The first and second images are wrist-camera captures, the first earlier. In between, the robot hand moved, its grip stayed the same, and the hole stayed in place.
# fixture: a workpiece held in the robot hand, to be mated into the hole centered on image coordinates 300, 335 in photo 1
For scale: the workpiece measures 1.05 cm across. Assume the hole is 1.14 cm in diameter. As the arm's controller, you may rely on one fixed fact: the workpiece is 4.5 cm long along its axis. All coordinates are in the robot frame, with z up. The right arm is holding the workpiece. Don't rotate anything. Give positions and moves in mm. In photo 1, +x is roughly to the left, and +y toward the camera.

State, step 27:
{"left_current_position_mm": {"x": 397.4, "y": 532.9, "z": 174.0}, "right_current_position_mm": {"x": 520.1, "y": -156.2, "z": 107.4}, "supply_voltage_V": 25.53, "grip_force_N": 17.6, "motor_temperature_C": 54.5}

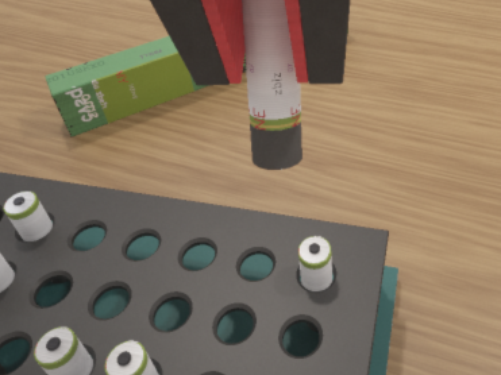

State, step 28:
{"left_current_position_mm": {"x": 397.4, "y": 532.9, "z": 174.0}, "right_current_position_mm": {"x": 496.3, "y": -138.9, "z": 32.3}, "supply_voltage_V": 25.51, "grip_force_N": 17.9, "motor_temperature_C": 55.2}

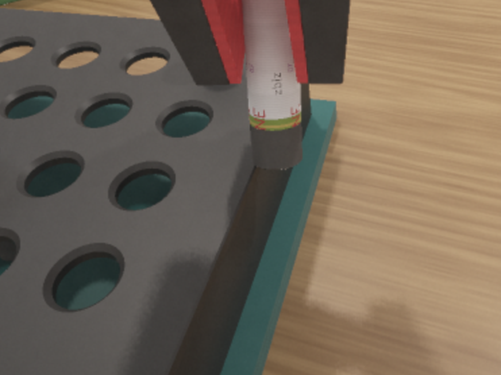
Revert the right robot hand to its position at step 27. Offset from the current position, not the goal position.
{"x": 23.8, "y": -17.3, "z": 75.1}
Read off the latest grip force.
17.9 N
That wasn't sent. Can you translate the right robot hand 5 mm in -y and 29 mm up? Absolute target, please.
{"x": 496.3, "y": -143.9, "z": 61.3}
